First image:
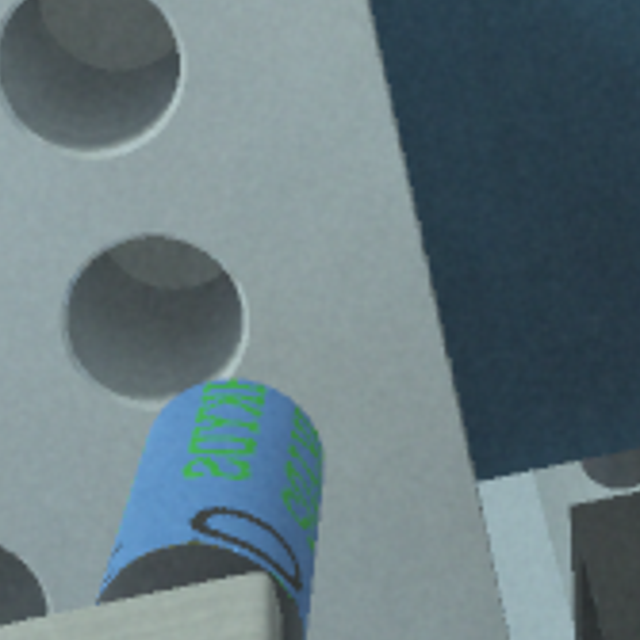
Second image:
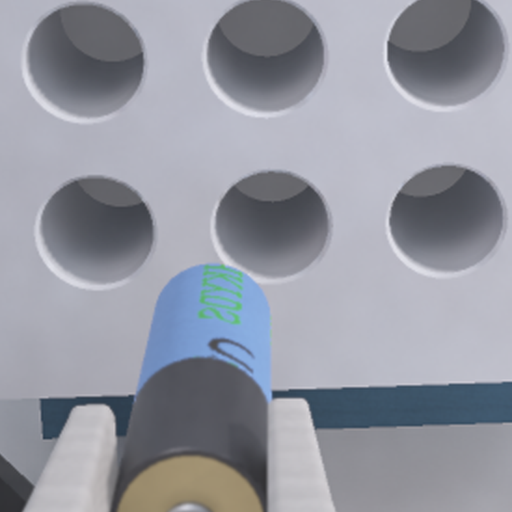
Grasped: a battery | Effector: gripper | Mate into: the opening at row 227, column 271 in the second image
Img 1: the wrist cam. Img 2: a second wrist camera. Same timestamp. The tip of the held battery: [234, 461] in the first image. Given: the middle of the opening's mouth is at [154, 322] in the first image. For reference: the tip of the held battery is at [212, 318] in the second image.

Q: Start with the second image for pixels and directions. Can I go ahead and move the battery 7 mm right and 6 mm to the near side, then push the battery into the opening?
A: No. Swing the battery's back end 3 degrees to the far side, pivoting on its tip. Then make that move, and guide it straight in.

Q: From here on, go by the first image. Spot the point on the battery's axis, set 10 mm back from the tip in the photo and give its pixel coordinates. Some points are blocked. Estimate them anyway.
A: [223, 515]

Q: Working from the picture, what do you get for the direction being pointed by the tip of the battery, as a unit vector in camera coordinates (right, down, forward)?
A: [0.04, -0.25, 0.97]

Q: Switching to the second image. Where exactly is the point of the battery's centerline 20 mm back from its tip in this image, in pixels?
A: [205, 385]

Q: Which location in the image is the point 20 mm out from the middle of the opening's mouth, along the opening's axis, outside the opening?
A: [271, 287]

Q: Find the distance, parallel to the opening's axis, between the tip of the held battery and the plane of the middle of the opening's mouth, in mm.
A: 16 mm

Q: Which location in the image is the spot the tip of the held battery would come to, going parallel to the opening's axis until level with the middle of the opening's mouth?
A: [217, 268]

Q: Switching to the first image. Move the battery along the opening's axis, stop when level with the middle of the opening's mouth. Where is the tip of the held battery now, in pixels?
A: [238, 388]

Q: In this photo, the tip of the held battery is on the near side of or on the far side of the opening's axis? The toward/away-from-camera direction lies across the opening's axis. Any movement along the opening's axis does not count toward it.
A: Far side

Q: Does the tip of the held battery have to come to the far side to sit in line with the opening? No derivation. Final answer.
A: No
